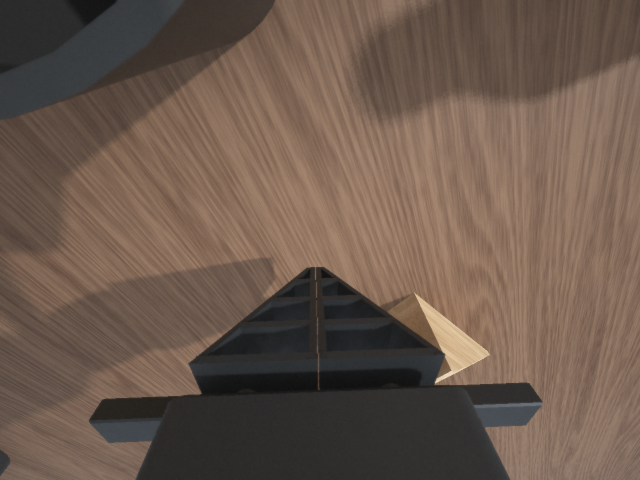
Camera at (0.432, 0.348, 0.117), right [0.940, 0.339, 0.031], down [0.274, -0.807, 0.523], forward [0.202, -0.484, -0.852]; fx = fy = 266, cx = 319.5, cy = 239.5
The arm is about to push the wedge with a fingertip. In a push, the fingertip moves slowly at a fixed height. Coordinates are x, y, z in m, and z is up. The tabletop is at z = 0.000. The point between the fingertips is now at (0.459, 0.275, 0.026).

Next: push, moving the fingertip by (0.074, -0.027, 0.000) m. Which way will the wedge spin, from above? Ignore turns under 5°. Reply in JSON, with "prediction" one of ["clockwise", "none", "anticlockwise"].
{"prediction": "none"}
